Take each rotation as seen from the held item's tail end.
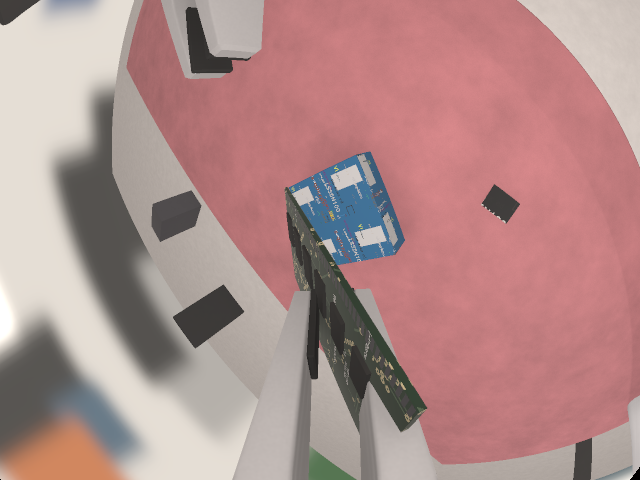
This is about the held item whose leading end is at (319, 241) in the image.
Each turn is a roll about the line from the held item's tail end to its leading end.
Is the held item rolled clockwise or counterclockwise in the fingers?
clockwise
